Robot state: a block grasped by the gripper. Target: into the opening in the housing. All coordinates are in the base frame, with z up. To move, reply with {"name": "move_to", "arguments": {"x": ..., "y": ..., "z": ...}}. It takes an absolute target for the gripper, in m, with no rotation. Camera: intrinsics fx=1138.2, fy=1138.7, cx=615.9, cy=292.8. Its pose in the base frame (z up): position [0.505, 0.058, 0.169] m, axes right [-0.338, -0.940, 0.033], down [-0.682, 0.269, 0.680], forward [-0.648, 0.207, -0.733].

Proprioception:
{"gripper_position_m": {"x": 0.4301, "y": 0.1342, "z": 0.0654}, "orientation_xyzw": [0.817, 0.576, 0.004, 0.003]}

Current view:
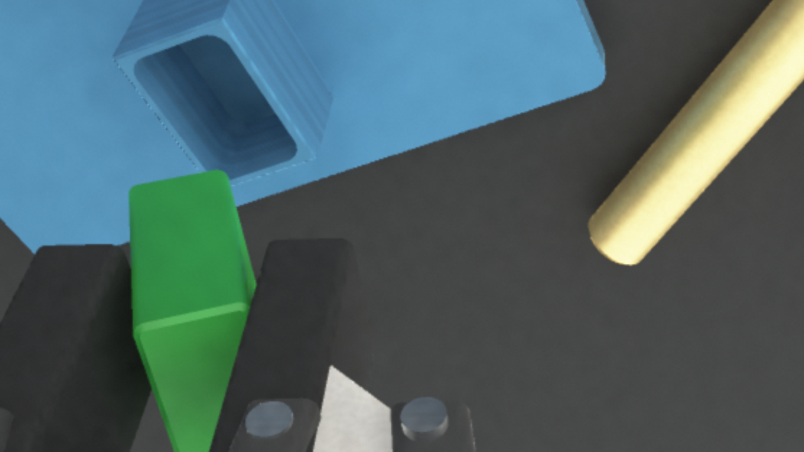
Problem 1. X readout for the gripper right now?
0.4301 m
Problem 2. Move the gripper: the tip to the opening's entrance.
{"name": "move_to", "arguments": {"x": 0.4346, "y": 0.1340, "z": 0.0408}}
